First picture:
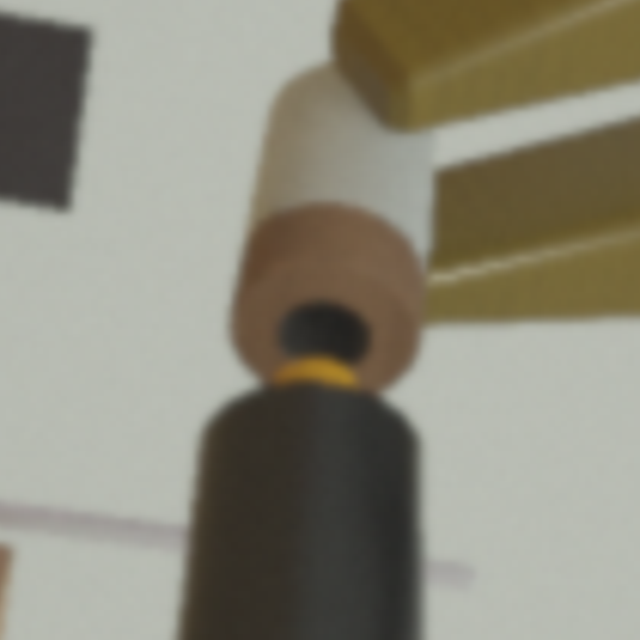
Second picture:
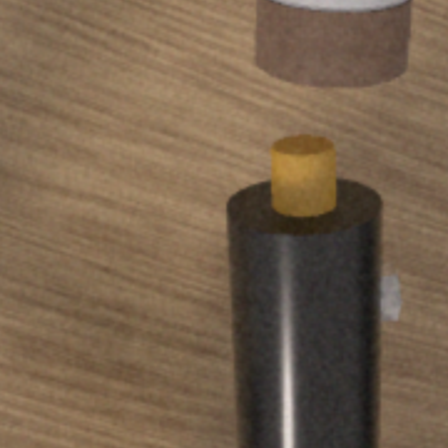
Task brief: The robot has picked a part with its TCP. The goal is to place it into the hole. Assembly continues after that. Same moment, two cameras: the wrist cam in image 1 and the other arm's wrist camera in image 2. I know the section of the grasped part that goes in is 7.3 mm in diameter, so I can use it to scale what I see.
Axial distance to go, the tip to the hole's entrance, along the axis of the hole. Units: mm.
9.7 mm
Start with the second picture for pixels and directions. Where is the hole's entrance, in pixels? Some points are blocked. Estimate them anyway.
(331, 64)
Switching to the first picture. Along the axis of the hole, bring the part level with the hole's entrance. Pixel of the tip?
(324, 313)
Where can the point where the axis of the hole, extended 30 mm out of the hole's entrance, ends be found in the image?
(290, 601)
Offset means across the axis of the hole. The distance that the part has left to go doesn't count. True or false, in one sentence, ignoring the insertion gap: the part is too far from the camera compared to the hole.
False, it is not too far from the camera.
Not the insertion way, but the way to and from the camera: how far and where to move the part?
2.7 mm farther from the camera
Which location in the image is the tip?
(314, 389)
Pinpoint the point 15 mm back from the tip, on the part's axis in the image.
(306, 533)
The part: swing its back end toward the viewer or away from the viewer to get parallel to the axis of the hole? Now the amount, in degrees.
Toward, 4°
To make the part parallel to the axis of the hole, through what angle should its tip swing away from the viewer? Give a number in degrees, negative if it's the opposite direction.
+4
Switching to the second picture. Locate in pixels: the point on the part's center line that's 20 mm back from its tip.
(306, 300)
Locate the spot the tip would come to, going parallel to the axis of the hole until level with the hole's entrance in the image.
(307, 64)
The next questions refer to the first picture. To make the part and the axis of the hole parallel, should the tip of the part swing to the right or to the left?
Right
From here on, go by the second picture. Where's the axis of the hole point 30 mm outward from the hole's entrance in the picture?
(315, 298)
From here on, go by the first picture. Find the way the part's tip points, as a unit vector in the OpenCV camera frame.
[-0.02, -0.71, 0.70]
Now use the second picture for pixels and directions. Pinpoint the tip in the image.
(302, 144)
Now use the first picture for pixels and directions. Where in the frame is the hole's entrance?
(324, 337)
